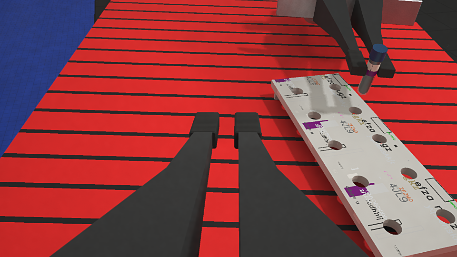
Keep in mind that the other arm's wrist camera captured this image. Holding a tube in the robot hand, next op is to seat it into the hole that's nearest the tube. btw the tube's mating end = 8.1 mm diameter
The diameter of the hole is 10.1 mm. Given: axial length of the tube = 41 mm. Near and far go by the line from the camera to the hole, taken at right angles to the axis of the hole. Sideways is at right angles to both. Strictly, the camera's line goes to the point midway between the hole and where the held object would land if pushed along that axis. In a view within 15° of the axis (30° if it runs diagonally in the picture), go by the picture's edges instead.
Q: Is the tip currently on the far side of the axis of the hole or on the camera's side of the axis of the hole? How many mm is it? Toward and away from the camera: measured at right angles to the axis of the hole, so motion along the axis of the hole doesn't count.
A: camera's side, 2 mm

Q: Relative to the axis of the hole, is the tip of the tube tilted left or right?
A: left

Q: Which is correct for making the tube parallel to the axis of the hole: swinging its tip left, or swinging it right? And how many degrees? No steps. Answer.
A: right, 3.5°

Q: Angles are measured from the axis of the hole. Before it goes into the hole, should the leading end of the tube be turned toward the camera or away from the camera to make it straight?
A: toward

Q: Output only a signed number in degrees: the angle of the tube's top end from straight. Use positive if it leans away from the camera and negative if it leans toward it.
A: -9.7
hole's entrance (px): (355, 110)
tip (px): (361, 93)
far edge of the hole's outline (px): (356, 107)
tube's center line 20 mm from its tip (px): (370, 72)
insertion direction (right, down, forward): [-0.04, 0.78, 0.63]
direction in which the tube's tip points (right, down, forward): [-0.02, 0.65, 0.76]
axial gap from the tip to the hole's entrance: 17 mm
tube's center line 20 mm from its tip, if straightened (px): (369, 69)
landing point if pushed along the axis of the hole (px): (355, 112)
